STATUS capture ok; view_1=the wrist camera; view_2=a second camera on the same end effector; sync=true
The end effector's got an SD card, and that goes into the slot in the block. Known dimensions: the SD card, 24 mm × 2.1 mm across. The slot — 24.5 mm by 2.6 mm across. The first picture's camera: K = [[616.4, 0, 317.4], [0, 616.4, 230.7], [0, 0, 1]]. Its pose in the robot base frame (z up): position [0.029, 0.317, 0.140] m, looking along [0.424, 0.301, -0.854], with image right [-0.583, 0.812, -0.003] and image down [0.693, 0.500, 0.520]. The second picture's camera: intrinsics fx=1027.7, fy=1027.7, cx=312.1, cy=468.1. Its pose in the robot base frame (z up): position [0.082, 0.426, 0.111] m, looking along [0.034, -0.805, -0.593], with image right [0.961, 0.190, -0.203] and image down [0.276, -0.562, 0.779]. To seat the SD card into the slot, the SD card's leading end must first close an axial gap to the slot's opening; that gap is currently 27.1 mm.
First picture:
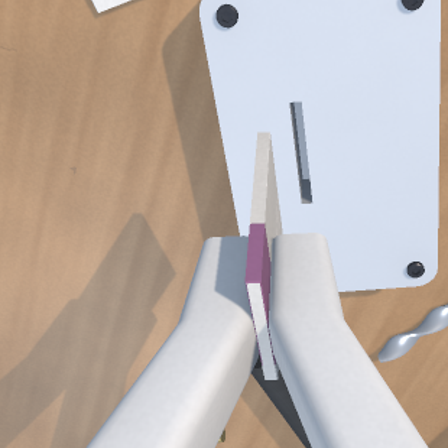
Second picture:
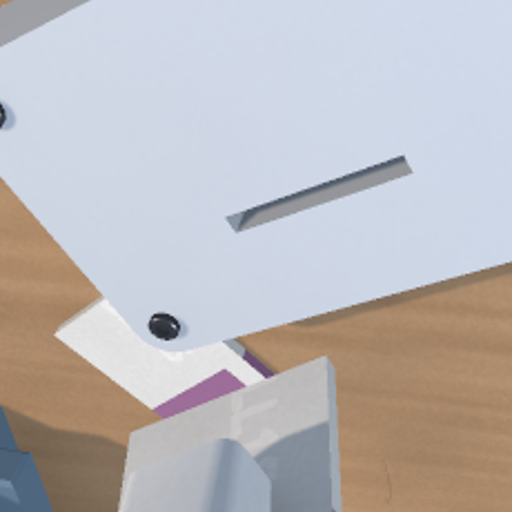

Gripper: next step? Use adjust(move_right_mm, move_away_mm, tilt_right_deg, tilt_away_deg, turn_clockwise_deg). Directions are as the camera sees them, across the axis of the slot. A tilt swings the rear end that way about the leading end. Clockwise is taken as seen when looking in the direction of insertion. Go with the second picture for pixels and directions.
adjust(1.8, -7.5, -10, 10, -3)
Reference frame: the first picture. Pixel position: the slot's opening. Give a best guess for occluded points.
(301, 155)
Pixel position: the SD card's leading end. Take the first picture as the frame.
(271, 186)
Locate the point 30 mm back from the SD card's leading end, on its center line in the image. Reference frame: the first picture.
(263, 324)
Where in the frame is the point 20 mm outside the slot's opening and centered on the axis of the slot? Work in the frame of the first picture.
(298, 198)
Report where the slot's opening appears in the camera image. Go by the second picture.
(314, 196)
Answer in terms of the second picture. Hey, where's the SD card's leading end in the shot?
(229, 400)
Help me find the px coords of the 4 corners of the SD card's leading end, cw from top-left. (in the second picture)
(130, 431), (325, 353), (334, 367), (141, 443)
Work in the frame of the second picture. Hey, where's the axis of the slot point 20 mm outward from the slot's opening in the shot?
(276, 314)
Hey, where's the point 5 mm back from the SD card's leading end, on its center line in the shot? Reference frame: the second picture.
(227, 432)
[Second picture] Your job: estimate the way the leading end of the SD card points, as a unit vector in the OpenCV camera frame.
[-0.02, -0.72, 0.70]
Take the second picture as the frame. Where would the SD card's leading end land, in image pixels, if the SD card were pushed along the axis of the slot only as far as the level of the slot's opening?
(285, 237)
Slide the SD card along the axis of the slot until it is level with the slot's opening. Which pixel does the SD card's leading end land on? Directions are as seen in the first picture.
(279, 128)
